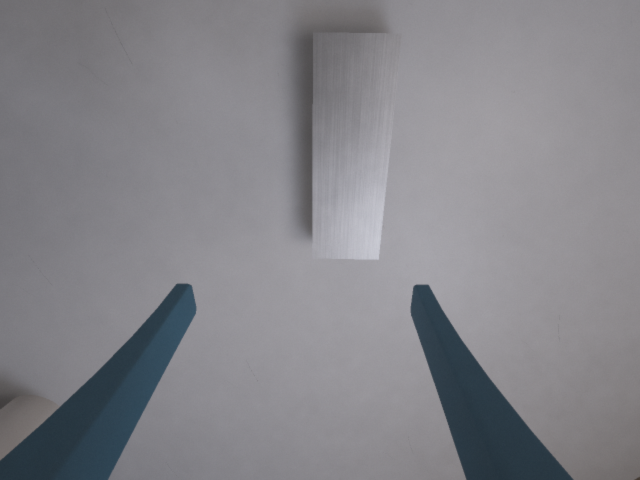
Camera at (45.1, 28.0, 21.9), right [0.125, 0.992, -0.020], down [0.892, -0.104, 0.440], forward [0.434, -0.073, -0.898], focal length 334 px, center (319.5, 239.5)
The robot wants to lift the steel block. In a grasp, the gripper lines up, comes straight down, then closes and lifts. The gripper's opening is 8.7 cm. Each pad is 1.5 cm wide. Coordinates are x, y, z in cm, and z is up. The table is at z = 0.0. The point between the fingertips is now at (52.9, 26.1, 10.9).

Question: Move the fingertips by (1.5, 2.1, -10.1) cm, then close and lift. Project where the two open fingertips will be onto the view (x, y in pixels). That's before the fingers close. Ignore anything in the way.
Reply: (283, 225) and (410, 225)

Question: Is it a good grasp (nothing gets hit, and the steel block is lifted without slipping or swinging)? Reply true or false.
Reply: false
